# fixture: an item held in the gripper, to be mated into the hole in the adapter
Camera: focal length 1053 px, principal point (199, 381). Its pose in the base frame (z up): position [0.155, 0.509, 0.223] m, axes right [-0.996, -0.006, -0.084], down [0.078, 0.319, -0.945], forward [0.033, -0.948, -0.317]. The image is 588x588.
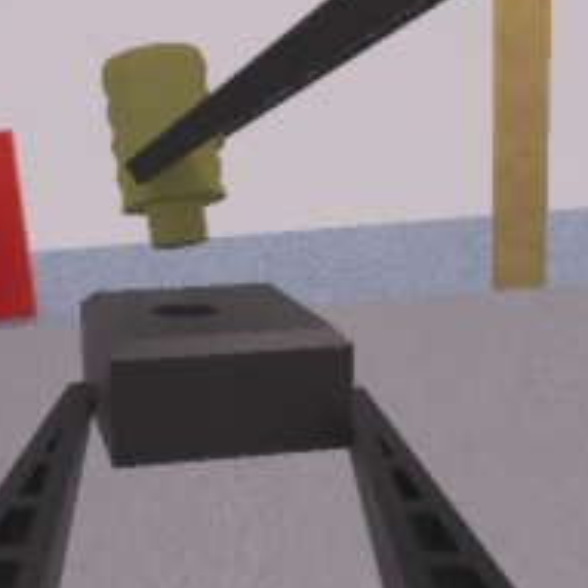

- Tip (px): (180, 244)
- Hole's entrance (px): (184, 309)
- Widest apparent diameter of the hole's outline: 66 px
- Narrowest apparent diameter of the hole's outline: 14 px
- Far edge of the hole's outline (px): (183, 303)
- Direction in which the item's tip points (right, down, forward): [0.15, 0.99, 0.01]
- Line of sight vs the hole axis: 78 deg
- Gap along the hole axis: 8.1 mm
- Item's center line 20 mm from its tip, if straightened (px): (178, 134)
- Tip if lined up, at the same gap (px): (183, 262)
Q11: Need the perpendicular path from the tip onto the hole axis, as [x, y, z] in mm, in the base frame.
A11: [-1.0, 19.5, 0.7]
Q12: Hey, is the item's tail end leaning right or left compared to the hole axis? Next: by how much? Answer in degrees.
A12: 8 deg left
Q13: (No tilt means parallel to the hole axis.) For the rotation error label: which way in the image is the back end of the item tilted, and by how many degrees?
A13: Left, 8°
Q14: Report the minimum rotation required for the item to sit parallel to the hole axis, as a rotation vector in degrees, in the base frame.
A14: [-16, -8, -1]
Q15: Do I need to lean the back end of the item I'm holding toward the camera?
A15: Yes.
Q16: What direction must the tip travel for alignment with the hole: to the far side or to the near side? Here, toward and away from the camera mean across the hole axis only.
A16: Near side
